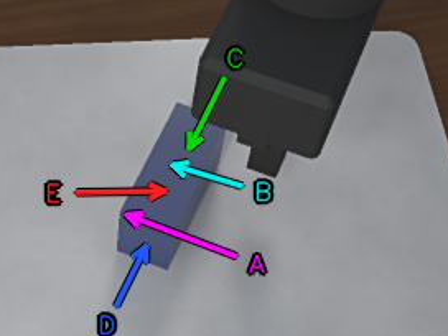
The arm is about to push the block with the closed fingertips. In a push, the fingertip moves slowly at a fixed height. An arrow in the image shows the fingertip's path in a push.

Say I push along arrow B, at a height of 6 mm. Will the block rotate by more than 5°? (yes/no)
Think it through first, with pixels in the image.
The push goes from (241, 185) to (172, 165).
In the image, it goes mostly left.
The center of mass is at (172, 185). Projected to the push's height, it's at (170, 199).
The push's line passes above the center of mass.
Pushing left, above the center of mass, turns it counterclockwise.
Answer: yes
